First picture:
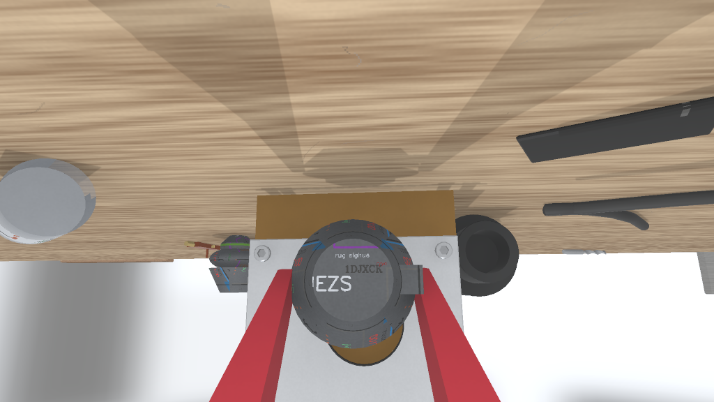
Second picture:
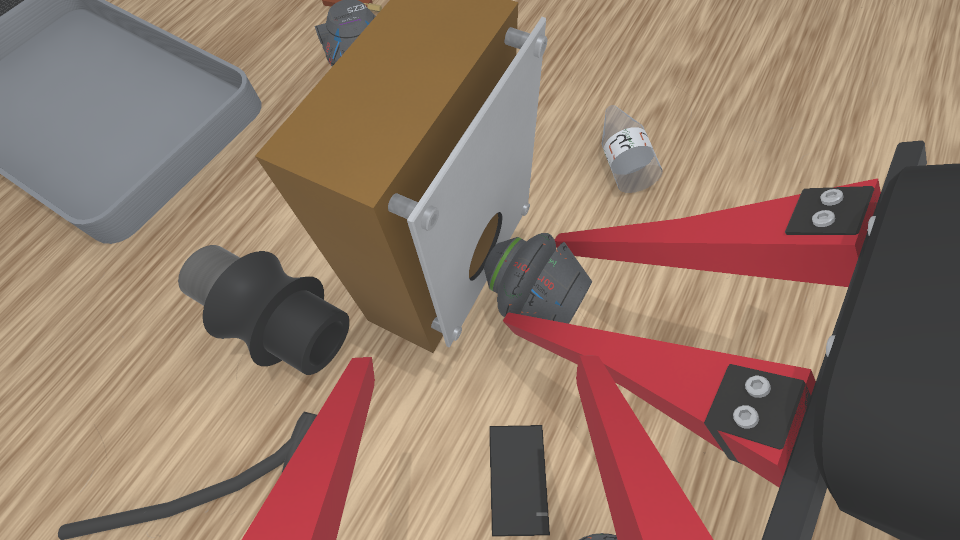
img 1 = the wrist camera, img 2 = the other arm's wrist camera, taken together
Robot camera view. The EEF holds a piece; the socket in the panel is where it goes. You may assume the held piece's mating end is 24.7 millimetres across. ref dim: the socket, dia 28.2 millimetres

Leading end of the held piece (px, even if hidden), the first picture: (353,283)
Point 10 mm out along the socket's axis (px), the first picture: (361,325)
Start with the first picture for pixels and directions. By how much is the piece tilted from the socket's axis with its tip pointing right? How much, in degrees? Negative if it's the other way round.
-4.9
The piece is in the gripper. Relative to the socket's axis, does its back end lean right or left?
Right
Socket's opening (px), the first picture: (363,322)
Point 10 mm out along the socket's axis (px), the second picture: (509,256)
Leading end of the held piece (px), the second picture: (492,256)
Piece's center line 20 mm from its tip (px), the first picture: (353,281)
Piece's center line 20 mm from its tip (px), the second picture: (533,279)
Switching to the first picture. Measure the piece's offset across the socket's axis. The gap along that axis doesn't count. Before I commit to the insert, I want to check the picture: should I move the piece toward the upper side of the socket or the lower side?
Move it toward the lower side in the picture.
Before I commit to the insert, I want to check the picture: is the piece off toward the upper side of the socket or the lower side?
It's off toward the upper side in the picture.
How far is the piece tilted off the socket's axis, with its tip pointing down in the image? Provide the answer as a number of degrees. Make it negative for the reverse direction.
1.4
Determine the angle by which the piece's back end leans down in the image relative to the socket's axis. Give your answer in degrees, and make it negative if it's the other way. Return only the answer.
-1.4
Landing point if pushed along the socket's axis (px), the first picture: (353,283)
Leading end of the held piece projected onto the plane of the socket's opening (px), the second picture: (490,255)
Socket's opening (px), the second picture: (486,246)
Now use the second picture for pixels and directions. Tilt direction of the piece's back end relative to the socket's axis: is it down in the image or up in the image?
Down
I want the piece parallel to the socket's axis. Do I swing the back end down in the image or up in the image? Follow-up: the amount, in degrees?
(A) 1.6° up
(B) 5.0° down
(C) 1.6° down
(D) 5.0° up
D
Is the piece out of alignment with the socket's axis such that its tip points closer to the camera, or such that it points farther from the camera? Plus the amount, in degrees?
0.9° farther
